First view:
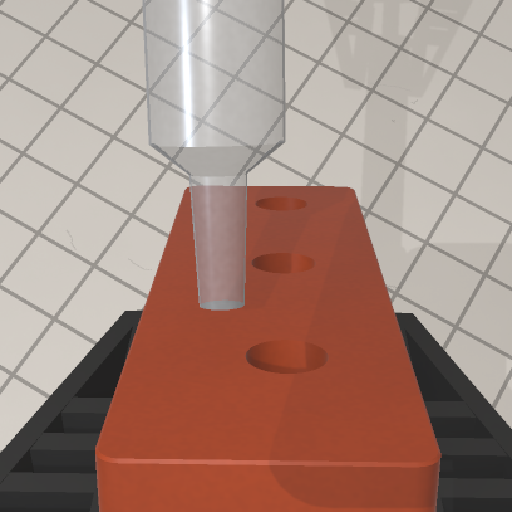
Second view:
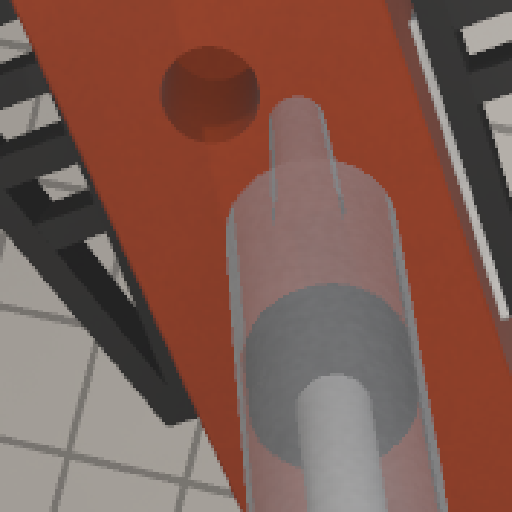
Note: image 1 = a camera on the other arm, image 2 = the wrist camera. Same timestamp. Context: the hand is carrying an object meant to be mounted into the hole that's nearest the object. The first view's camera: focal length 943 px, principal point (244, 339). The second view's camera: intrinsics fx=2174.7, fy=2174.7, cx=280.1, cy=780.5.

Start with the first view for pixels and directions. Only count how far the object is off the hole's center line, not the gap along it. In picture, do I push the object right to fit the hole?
Yes

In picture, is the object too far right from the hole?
No

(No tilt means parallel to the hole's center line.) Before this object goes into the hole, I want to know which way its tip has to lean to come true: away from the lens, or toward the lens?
Away from the lens

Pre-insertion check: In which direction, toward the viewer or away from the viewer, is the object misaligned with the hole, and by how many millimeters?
Away from the viewer, 3.0 mm

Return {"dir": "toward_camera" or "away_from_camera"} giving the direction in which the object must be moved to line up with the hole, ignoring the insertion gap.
{"dir": "toward_camera"}
